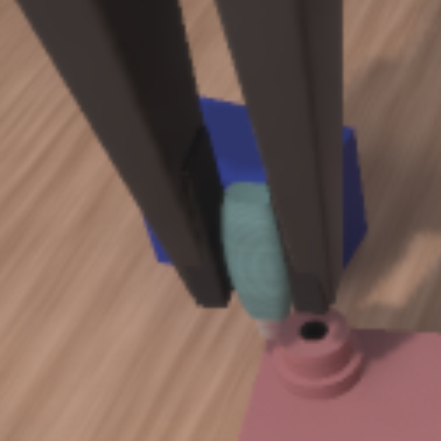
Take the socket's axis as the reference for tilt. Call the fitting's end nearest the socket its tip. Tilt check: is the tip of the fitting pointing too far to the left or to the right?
left
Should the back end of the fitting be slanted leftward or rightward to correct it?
It should be slanted leftward.
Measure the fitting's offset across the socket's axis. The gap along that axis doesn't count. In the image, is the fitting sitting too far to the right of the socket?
No
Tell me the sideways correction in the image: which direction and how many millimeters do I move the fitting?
Right, 8.0 mm
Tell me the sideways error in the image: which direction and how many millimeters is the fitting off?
Left, 8.0 mm
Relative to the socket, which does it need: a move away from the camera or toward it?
away
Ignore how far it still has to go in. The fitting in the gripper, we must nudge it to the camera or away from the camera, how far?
Away from the camera, 2.7 mm.
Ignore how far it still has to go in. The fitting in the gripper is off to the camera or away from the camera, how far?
To the camera, 2.7 mm.
